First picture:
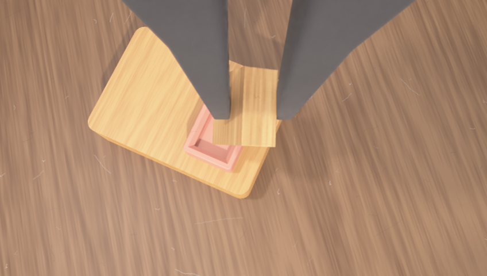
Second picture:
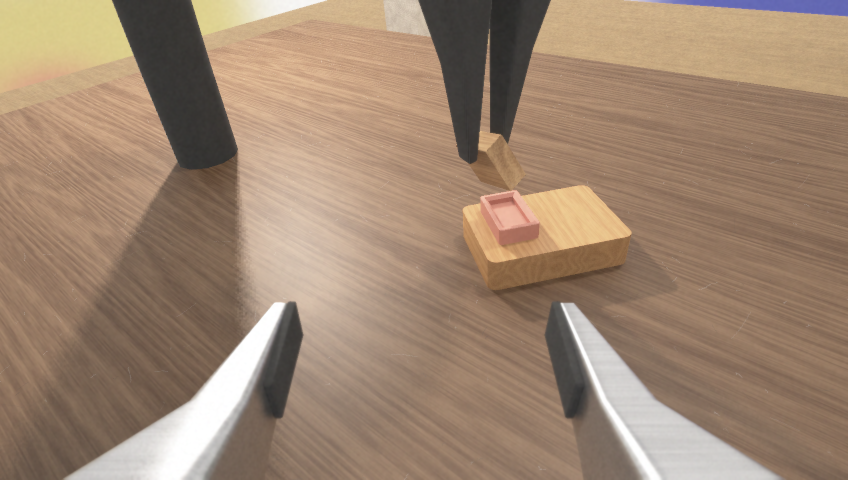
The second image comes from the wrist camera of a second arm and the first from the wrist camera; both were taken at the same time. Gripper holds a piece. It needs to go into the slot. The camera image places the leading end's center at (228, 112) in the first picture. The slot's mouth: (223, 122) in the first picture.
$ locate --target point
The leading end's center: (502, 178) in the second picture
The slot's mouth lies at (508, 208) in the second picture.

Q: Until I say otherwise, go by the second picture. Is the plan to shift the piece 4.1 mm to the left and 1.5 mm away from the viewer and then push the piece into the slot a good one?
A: Not yet. That move goes the wrong way. Tilt the piece's top 27° to the right and 10° away from the viewer, pivoting on its leading end. Turn it 24° clockwise, as seen from its top. Move the piece 4.1 mm to the right and 1.5 mm away from the viewer. Then guide it straight in.

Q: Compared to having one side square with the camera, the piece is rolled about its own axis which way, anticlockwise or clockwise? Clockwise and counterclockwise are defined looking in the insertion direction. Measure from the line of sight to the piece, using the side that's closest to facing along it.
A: anticlockwise

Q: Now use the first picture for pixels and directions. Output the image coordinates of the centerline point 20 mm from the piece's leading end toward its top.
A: (247, 109)

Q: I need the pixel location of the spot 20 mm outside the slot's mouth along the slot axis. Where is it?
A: (219, 109)

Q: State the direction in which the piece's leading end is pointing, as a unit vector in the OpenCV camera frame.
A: [-0.41, -0.01, 0.91]

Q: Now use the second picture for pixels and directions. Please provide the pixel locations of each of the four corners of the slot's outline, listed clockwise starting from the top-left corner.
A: (488, 198), (512, 193), (531, 220), (504, 225)

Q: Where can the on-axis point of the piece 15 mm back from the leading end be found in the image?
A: (490, 160)

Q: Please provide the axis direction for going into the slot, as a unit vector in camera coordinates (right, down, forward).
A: [0.08, 0.80, 0.60]

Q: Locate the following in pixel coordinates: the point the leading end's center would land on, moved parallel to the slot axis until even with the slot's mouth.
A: (502, 210)

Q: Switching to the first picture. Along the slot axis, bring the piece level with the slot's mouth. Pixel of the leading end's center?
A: (231, 125)

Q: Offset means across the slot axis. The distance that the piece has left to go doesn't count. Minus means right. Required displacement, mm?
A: 3.4 mm

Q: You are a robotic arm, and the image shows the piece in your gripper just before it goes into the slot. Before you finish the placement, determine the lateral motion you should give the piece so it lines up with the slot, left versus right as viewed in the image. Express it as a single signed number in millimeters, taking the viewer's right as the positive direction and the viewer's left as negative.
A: -3.4 mm

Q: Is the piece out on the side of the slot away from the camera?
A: No

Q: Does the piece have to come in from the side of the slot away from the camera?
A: No
